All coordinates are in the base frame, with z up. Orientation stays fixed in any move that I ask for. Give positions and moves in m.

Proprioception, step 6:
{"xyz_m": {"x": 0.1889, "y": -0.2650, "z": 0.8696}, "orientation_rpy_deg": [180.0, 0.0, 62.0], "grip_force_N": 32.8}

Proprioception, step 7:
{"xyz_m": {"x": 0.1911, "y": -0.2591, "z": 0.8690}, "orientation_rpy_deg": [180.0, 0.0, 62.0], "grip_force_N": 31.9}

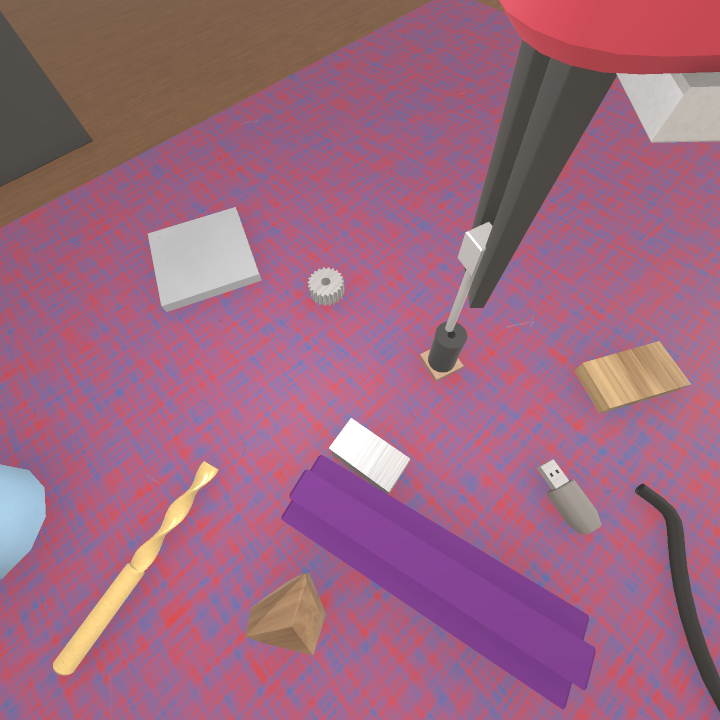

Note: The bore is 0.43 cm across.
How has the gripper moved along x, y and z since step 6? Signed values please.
{"x": 0.0022, "y": 0.0059, "z": -0.0006}
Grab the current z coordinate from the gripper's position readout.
0.8690
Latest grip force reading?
31.9 N
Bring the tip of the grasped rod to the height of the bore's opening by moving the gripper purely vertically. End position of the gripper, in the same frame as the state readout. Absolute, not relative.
{"x": 0.1911, "y": -0.2591, "z": 0.8665}
